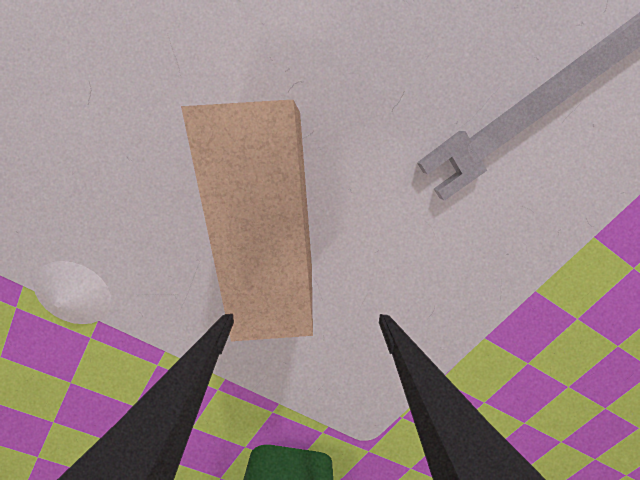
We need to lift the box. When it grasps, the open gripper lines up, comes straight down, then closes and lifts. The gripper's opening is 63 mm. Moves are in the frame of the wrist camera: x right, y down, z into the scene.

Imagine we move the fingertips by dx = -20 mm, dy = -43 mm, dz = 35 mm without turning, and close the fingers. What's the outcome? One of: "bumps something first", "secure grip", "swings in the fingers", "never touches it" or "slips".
secure grip
